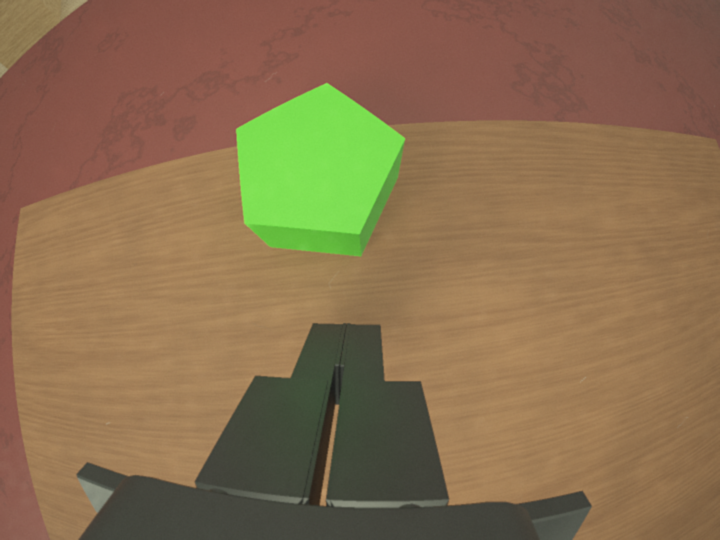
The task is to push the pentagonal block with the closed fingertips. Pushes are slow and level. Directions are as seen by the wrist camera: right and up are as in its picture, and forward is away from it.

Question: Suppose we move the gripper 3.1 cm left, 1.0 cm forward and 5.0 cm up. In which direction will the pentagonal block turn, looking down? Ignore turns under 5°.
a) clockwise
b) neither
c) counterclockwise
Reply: a
